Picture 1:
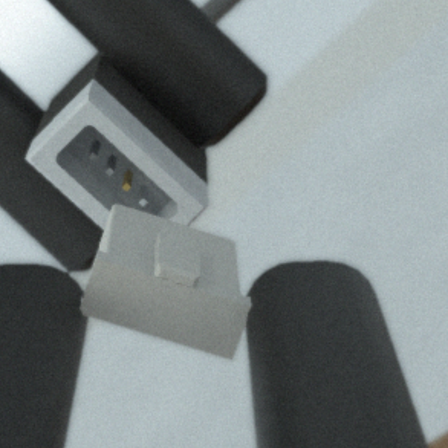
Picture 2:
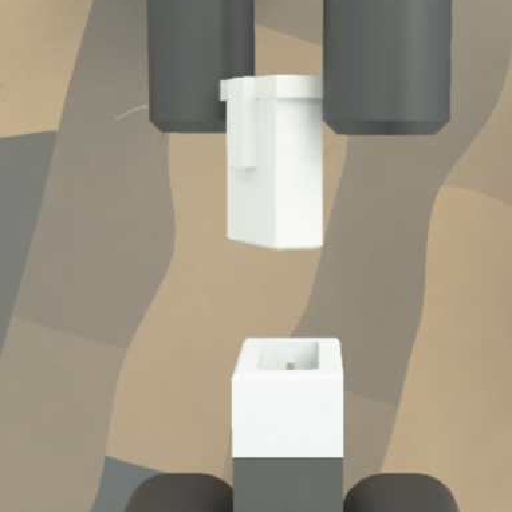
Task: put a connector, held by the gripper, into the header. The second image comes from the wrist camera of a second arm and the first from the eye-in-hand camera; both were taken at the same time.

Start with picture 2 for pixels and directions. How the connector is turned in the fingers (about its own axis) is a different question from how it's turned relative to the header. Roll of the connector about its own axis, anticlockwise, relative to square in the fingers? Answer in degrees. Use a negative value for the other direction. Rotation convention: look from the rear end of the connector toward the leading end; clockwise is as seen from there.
-19
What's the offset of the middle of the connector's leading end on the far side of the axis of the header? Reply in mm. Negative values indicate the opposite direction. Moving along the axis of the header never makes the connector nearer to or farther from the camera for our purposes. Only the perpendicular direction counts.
6.1
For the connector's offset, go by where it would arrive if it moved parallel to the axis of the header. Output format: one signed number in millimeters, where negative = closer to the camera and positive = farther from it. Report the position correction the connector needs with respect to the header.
-6.1
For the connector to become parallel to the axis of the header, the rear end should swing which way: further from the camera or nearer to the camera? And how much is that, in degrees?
1° nearer
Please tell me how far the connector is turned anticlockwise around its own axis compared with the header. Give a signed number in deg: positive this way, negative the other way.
26
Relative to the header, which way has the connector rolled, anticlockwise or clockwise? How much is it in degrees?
26° anticlockwise
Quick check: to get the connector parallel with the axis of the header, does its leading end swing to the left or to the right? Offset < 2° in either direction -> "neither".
neither
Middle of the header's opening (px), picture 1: [117, 183]
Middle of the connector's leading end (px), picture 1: [167, 243]
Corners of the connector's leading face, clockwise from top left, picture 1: [113, 201], [237, 240], [221, 284], [98, 246]
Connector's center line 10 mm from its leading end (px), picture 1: [166, 282]
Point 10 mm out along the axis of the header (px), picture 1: [111, 214]
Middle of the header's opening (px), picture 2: [289, 354]
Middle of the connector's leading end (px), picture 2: [272, 243]
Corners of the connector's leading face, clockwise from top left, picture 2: [225, 238], [269, 237], [323, 248], [276, 250]
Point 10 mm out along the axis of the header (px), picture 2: [289, 251]
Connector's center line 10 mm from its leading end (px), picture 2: [272, 143]
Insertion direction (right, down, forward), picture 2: [0.00, 0.99, 0.14]
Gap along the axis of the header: 10.1 mm
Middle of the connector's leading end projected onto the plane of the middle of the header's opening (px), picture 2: [273, 342]
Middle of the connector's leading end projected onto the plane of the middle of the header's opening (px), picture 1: [169, 210]
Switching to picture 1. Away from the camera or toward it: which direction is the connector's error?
Away from the camera.
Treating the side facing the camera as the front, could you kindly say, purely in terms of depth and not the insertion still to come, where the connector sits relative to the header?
Behind it
